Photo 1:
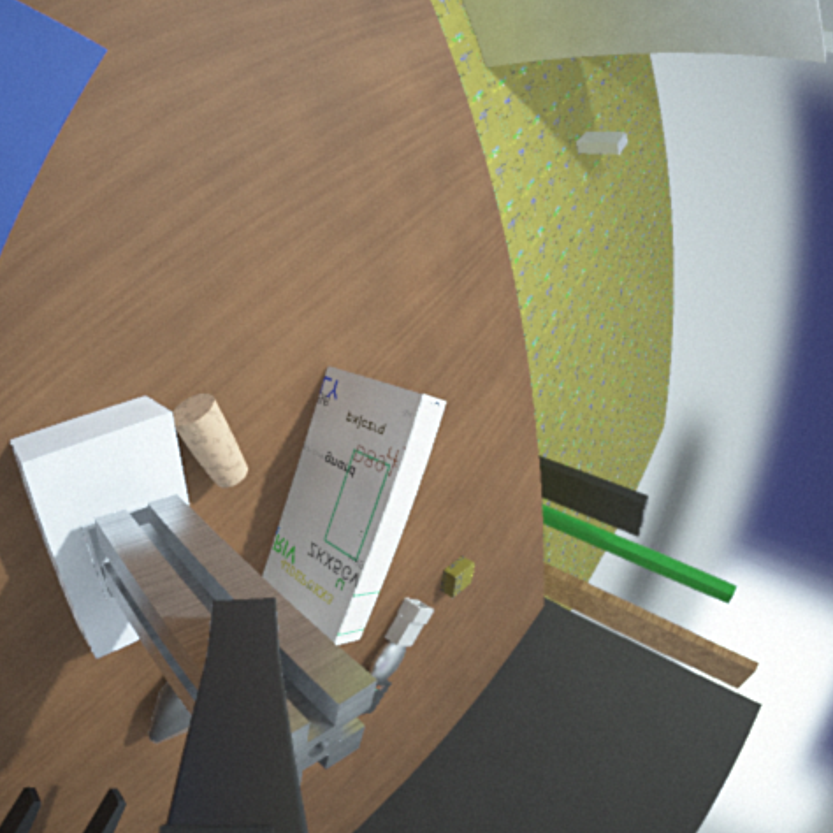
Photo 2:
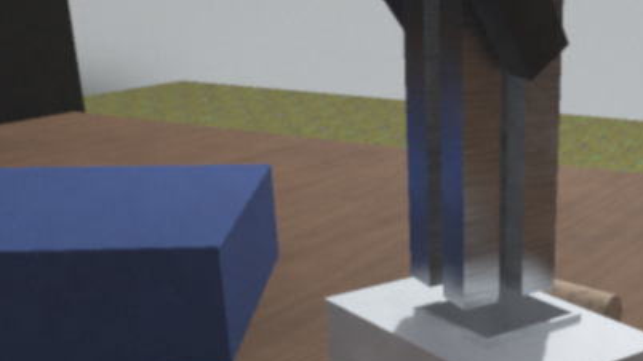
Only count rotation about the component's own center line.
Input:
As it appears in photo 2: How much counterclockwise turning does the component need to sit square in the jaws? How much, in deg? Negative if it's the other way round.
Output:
5
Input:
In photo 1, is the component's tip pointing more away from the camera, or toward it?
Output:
Away
